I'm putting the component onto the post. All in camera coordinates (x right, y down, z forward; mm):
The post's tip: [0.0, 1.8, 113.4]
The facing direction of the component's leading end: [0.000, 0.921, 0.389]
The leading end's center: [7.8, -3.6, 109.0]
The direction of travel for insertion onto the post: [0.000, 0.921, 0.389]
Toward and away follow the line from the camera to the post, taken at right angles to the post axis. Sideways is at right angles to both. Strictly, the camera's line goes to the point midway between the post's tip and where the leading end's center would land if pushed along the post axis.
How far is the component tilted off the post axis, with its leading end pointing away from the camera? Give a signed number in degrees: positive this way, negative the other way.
0
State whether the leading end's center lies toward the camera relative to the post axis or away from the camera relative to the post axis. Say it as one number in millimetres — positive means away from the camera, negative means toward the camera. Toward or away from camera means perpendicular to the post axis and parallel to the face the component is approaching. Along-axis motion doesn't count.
-2
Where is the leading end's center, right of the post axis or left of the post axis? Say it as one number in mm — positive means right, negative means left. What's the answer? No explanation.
8
